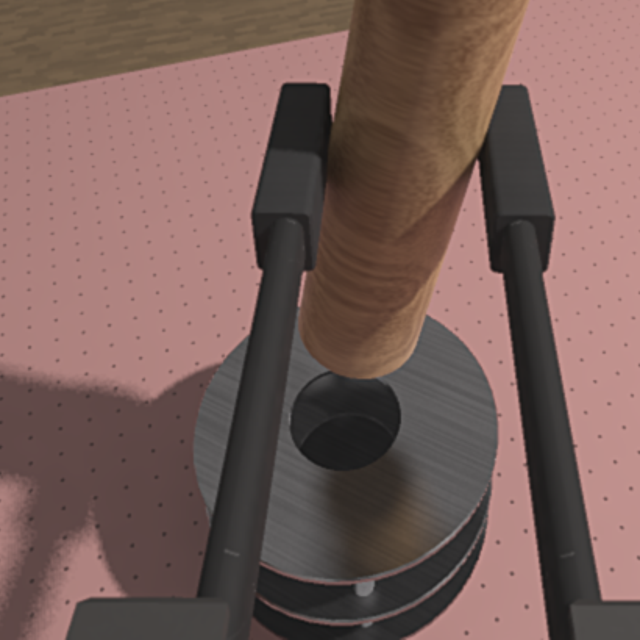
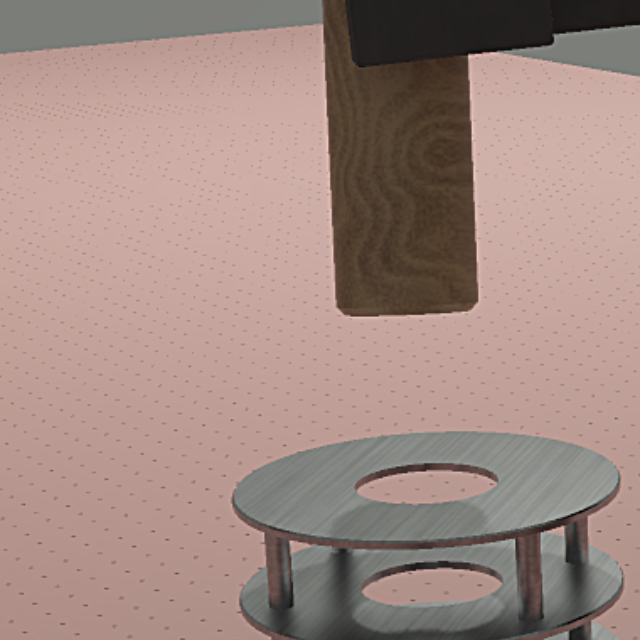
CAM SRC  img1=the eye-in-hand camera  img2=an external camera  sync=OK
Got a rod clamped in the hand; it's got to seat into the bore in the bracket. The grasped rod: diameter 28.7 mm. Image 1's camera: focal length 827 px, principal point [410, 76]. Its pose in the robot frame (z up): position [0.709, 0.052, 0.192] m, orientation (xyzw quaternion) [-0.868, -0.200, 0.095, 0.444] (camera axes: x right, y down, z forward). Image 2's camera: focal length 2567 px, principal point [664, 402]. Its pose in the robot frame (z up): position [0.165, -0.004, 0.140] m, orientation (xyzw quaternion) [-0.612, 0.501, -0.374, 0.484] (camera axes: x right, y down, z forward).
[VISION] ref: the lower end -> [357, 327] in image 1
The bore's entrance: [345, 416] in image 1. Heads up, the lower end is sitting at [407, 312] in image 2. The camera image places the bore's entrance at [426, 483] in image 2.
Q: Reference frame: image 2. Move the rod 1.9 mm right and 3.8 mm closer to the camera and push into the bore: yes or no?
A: No. Tilt the rod's top 10° closer to the camera, pivoting on its lower end. Then make that move, and slide it straight in.
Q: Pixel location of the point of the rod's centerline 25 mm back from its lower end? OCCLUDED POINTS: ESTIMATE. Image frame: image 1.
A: [374, 260]
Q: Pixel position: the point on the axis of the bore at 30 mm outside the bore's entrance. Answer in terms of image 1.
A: [341, 345]
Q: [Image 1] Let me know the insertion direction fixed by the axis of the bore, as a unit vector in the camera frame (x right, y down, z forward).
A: [-0.01, 0.81, 0.59]
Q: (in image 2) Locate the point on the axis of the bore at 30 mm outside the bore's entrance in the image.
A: [418, 339]
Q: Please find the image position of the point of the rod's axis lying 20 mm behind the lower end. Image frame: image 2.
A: [403, 213]
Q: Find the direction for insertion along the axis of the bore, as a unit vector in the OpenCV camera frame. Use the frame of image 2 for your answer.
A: [0.03, 0.97, 0.25]
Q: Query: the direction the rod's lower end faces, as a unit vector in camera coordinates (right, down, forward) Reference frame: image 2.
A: [0.04, 1.00, 0.08]
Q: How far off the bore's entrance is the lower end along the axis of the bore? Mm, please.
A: 34.8 mm
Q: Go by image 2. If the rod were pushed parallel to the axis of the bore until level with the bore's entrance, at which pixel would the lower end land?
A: [416, 478]
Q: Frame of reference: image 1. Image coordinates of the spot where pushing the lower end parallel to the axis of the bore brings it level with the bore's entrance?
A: [360, 411]
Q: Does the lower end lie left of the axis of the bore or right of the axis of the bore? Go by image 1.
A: Right
